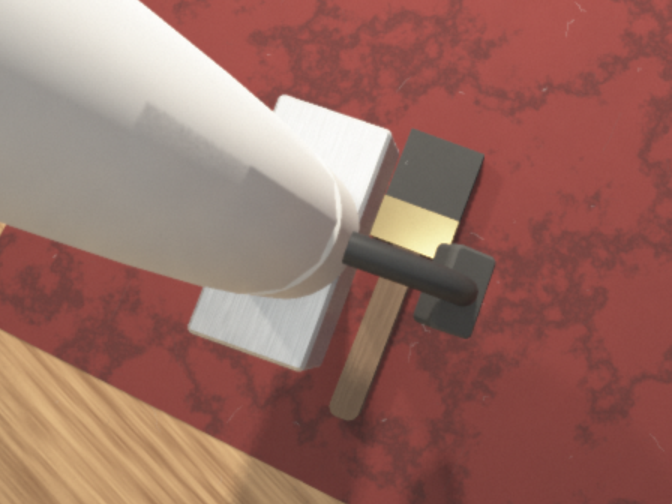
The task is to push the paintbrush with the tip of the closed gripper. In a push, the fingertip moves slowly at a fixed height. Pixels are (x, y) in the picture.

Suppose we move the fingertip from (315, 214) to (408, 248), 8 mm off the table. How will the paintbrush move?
It slides along with almost no turn.
